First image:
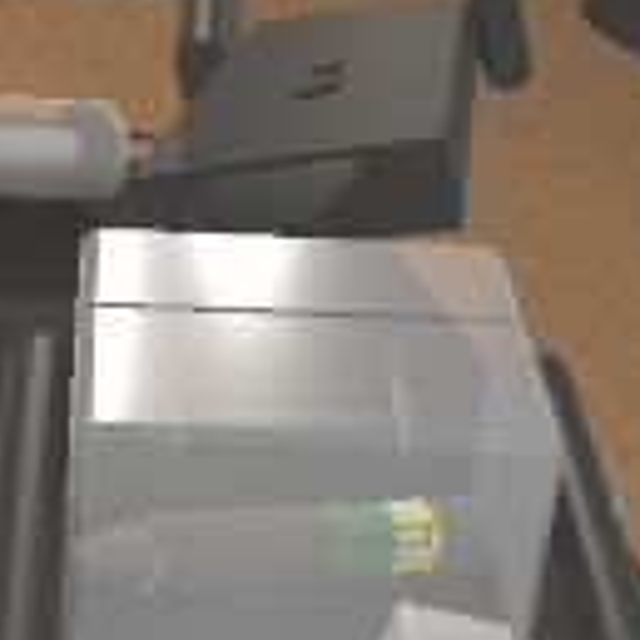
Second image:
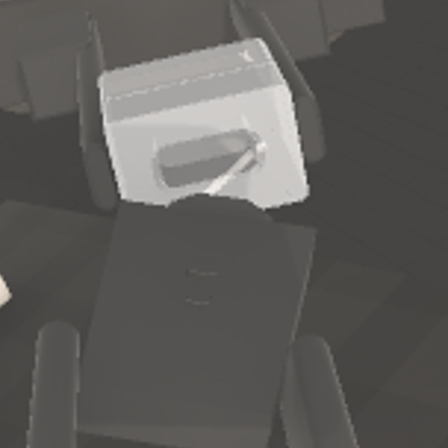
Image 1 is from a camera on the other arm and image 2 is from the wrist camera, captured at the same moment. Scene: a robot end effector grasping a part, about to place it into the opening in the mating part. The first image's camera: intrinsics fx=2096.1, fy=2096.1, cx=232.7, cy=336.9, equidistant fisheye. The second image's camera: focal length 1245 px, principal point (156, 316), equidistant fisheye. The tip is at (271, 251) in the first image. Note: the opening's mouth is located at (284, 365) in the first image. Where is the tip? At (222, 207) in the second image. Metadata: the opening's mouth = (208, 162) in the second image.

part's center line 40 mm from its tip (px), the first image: (354, 65)
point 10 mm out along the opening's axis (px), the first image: (276, 293)
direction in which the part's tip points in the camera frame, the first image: [-0.21, 0.46, -0.86]
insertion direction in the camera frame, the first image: [0.04, 0.49, -0.87]
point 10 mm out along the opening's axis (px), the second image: (216, 189)
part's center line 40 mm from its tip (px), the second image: (181, 379)
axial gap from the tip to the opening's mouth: 16.5 mm
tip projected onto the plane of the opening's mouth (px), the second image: (208, 161)
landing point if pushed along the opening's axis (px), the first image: (284, 364)
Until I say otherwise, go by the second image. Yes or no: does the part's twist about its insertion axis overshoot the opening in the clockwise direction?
Yes
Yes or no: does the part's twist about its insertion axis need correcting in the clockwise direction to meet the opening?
No
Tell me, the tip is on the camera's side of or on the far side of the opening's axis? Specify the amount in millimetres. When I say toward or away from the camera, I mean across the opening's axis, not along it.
camera's side, 0.1 mm
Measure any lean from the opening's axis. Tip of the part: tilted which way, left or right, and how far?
13.9° to the right
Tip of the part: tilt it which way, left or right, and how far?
13.9° to the left
